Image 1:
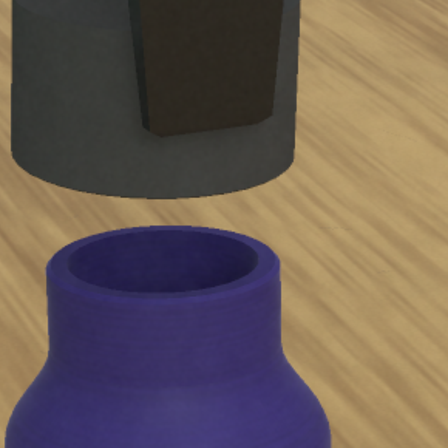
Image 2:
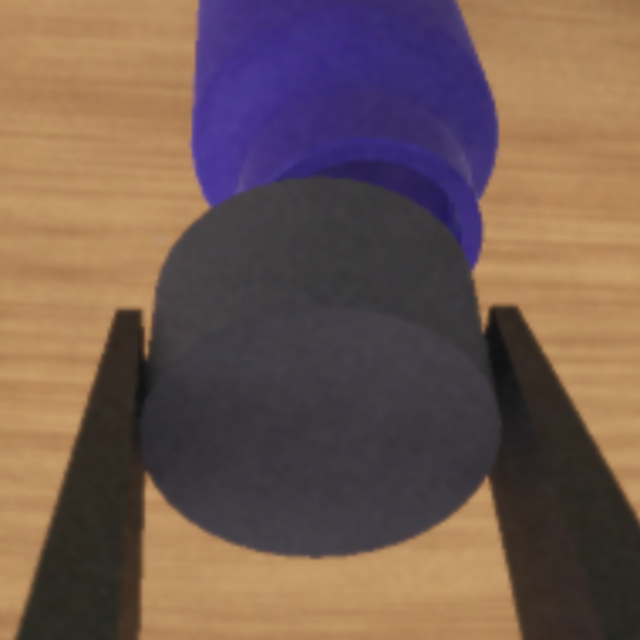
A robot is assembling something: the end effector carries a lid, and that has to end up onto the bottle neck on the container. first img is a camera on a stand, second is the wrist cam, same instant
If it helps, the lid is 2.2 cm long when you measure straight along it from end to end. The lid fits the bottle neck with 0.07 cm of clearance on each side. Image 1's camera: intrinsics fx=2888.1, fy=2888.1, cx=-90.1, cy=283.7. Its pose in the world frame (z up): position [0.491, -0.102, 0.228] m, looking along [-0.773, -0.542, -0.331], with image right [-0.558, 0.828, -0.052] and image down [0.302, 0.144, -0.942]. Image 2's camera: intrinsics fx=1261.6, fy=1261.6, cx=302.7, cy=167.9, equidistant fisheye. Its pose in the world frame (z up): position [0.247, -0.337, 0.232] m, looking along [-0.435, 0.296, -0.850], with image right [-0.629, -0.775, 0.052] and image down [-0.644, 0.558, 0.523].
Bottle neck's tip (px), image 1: (162, 260)
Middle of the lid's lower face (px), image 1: (152, 153)
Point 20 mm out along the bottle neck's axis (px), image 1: (159, 120)
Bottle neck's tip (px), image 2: (362, 246)
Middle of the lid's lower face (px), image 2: (315, 309)
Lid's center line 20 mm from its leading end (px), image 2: (319, 431)
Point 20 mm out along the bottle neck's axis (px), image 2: (377, 344)
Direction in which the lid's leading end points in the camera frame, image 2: [-0.01, -0.55, 0.83]
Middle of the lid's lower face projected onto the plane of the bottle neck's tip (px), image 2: (307, 223)
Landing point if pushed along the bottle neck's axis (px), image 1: (155, 280)
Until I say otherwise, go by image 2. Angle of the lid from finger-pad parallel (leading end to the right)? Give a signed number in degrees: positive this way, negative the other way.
3
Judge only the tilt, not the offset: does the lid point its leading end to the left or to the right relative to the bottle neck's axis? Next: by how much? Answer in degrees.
Right, 2°
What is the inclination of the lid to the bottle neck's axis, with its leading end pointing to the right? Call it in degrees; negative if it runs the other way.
2
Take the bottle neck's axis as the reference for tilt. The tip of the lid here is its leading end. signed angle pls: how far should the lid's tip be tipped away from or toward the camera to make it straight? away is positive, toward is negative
+2°
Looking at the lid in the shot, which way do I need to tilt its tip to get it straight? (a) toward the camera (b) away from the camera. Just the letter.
b
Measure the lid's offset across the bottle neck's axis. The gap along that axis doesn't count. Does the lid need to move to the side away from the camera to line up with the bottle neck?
Yes
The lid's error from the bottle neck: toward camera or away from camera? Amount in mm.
Toward camera, 4.7 mm.
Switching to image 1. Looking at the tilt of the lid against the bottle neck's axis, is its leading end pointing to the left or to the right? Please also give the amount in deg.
Left, 3°
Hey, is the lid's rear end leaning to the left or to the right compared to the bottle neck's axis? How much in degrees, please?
Right, 3°
